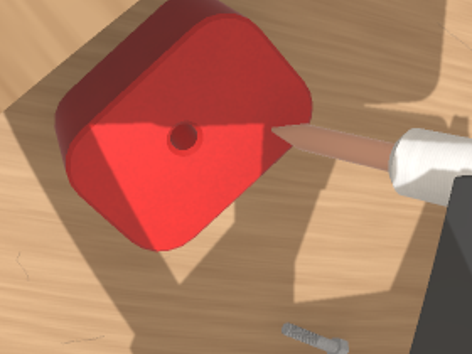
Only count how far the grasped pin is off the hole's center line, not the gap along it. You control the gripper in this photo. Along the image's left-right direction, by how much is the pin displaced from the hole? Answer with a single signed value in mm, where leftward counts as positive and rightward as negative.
-18.9 mm

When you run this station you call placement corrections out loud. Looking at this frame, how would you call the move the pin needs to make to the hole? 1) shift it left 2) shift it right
1

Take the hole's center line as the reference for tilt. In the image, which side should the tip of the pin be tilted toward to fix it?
Right

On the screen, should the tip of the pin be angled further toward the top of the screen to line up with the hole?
Yes

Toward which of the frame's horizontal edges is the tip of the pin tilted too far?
Toward the bottom edge
